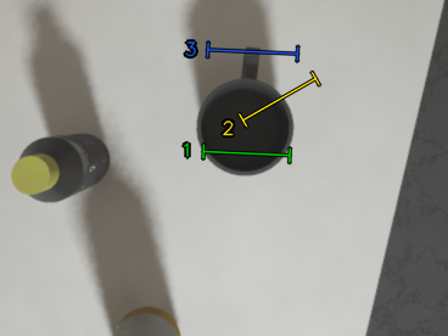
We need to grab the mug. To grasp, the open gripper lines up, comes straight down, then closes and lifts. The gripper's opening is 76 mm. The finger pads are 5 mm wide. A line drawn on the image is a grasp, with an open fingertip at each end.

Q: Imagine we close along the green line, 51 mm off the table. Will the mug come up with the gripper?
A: No.
